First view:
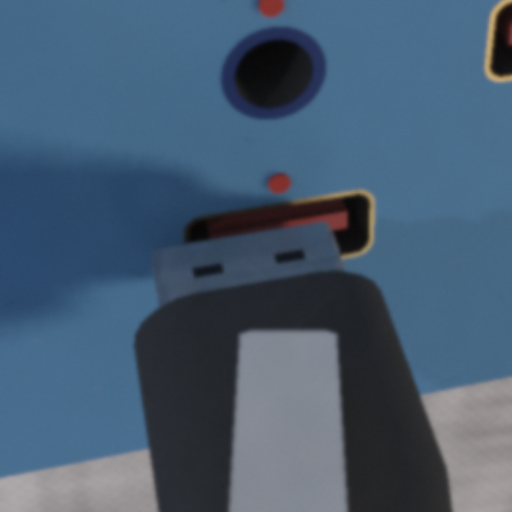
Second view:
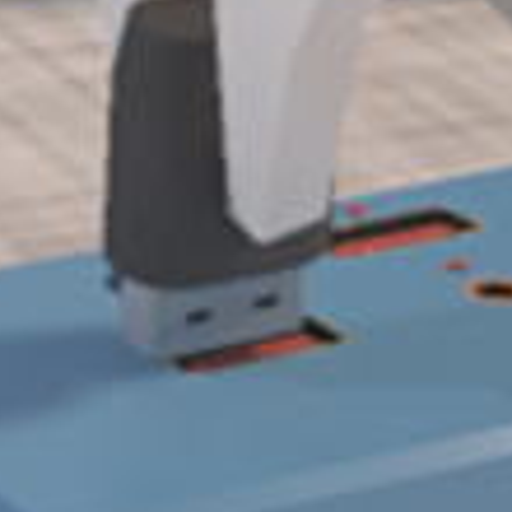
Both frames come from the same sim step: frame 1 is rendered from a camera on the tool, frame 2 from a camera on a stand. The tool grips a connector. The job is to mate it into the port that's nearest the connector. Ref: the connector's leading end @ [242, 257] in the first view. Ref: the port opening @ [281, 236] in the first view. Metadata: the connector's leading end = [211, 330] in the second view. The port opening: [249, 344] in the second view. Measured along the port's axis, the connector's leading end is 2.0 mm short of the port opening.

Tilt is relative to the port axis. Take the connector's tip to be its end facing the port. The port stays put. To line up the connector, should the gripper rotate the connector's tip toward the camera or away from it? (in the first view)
Rotate the tip 6° away from the camera.

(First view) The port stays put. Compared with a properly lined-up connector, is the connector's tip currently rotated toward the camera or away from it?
The tip is rotated 6° toward the camera.
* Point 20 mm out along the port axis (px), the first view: [336, 400]
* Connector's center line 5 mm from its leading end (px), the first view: [253, 299]
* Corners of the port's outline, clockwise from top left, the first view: [186, 221], [370, 191], [368, 250], [194, 281]
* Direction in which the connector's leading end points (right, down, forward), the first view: [-0.22, -0.70, 0.68]
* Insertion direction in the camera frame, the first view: [-0.22, -0.63, 0.75]
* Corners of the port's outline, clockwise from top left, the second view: [148, 347], [306, 314], [350, 340], [190, 375]
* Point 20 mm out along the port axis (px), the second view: [251, 136]
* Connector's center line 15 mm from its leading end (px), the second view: [220, 180]
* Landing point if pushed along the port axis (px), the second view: [211, 351]
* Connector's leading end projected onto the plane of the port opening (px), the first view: [238, 243]
